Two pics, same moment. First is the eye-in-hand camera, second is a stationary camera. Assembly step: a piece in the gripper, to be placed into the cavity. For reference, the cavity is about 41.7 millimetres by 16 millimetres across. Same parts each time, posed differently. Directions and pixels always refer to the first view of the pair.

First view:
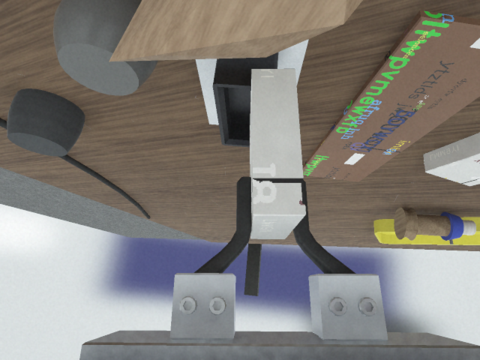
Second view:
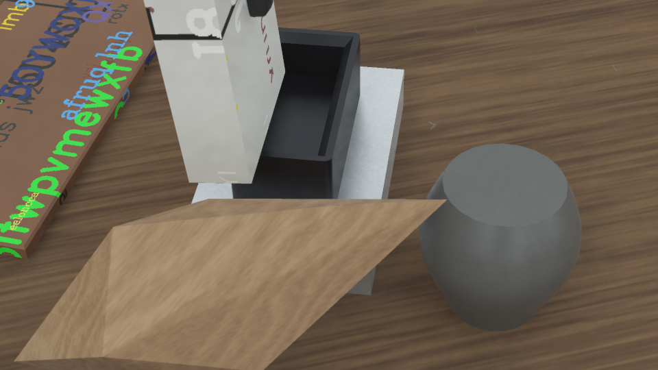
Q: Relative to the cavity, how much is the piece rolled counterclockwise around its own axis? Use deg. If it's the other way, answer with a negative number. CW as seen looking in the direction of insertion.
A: 0
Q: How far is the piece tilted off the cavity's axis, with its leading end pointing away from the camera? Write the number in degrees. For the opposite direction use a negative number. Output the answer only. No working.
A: 0
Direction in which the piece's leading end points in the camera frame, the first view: [0.01, -0.94, 0.34]

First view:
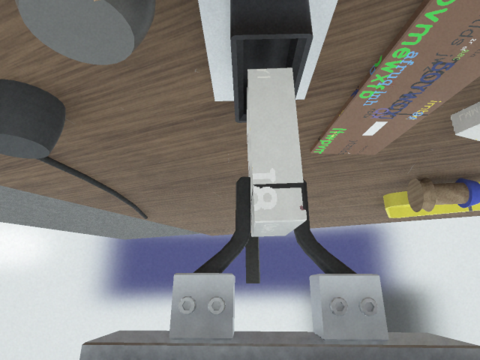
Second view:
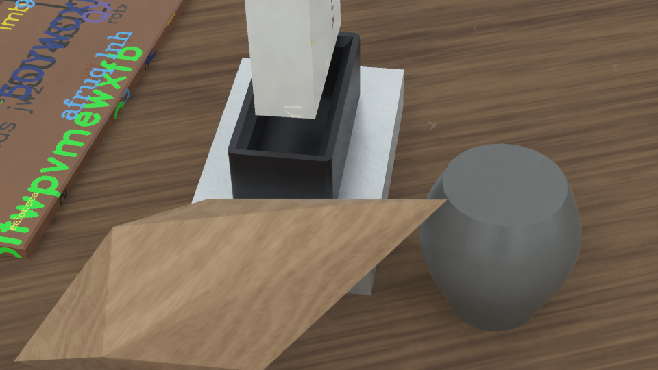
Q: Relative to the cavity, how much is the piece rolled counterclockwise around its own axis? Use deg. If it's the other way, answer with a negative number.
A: 0
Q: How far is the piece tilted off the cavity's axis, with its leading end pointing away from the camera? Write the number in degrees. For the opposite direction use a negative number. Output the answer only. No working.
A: -2
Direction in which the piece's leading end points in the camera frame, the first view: [-0.03, -0.96, 0.28]

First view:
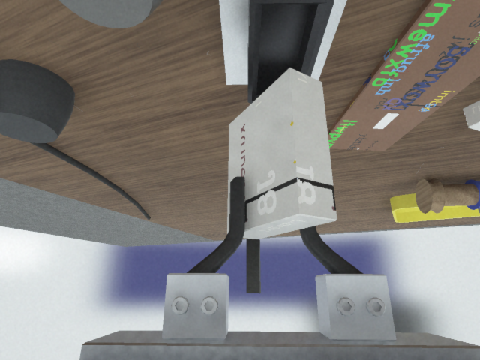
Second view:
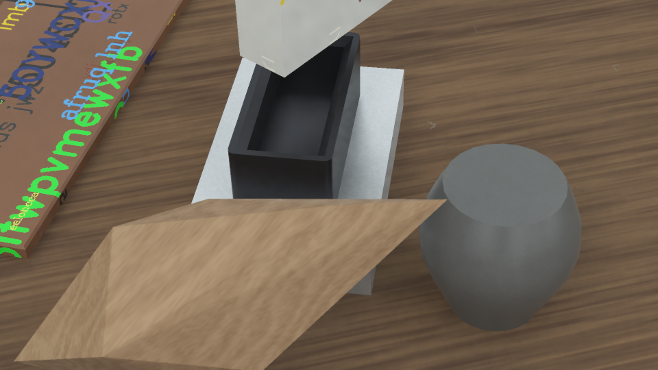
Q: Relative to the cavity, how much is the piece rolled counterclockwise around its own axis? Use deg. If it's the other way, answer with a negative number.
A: -31
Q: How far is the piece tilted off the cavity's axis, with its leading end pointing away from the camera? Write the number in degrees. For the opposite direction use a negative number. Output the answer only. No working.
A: 0
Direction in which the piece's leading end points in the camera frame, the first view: [0.01, -0.94, 0.34]

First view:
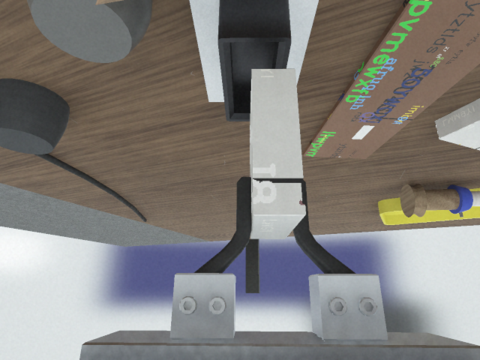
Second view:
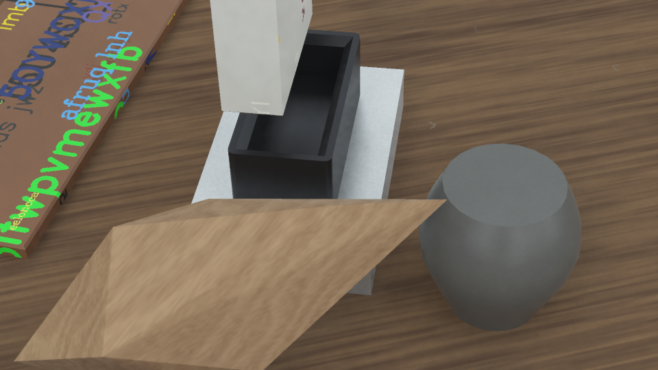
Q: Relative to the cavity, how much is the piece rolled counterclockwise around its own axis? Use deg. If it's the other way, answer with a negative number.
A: 0
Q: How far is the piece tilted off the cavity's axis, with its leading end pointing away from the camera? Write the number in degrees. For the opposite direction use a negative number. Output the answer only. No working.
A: 0
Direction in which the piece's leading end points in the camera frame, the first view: [0.01, -0.94, 0.34]
